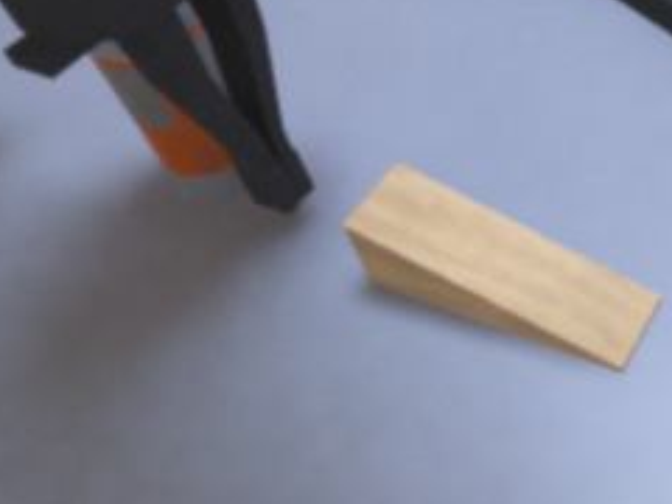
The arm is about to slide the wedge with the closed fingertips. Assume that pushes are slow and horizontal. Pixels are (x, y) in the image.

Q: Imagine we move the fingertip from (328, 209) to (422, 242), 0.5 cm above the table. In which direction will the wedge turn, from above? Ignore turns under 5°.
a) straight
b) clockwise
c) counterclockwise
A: a
